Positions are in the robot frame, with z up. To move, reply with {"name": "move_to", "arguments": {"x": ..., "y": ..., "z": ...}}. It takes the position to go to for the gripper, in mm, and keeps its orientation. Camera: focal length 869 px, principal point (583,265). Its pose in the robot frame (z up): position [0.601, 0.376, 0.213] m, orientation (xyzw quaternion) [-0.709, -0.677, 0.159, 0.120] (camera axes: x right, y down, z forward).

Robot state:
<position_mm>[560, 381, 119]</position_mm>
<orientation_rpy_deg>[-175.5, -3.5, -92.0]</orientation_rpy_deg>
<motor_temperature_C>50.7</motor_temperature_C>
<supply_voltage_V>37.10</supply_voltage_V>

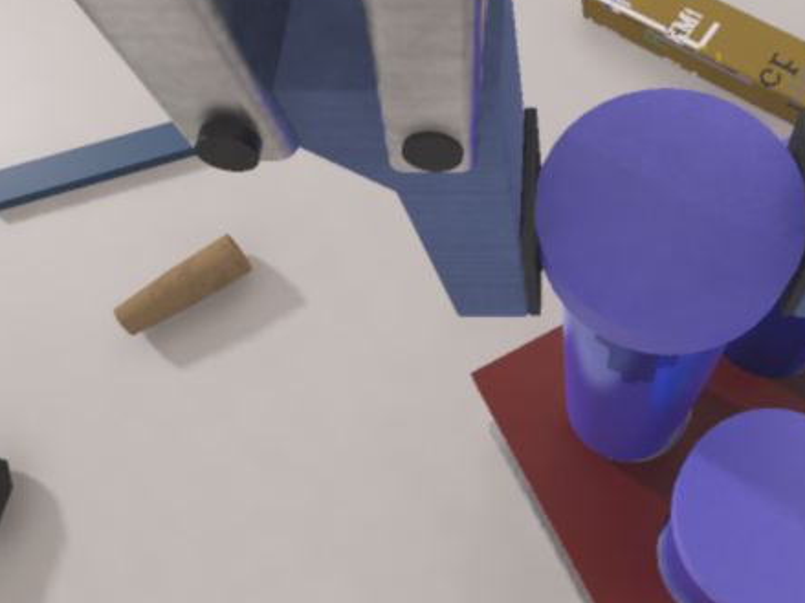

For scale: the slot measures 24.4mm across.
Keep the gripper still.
{"name": "move_to", "arguments": {"x": 560, "y": 381, "z": 119}}
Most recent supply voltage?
37.10 V
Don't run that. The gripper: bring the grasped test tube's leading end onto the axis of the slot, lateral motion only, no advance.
{"name": "move_to", "arguments": {"x": 559, "y": 382, "z": 119}}
